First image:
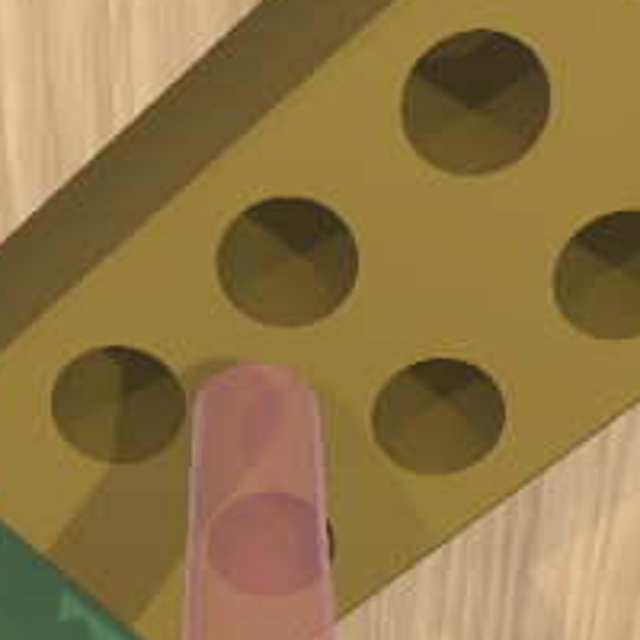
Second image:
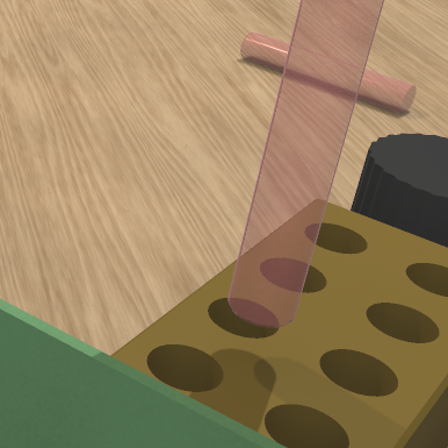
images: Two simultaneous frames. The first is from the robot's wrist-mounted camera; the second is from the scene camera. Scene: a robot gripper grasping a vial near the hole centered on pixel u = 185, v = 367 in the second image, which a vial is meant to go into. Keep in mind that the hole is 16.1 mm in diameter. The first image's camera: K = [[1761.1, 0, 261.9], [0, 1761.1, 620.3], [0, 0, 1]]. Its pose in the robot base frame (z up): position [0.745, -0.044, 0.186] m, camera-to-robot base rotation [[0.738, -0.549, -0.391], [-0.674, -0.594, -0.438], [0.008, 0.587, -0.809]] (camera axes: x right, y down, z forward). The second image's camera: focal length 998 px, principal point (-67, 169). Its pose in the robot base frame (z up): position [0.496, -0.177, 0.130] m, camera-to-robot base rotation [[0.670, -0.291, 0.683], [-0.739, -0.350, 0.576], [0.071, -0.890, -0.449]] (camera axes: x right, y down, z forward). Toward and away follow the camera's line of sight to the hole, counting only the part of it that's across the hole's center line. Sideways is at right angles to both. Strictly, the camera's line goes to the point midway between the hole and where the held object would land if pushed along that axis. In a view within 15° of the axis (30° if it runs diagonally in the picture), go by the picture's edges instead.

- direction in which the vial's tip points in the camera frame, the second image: [-0.07, 0.89, 0.45]
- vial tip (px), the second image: (260, 310)
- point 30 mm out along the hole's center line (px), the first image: (101, 546)
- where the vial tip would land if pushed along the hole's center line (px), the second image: (249, 352)
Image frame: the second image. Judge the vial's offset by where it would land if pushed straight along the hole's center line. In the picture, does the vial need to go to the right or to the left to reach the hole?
It needs to go to the left.
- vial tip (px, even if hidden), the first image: (256, 412)
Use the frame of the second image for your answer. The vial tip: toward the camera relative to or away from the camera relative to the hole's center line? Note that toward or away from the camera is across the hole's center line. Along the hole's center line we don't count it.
away
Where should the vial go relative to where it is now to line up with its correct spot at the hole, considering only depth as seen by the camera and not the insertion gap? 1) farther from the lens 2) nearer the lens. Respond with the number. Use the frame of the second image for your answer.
2
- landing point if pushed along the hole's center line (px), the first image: (255, 366)
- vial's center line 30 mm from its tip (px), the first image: (257, 563)
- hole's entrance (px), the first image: (118, 406)
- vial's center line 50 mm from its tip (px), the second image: (317, 93)
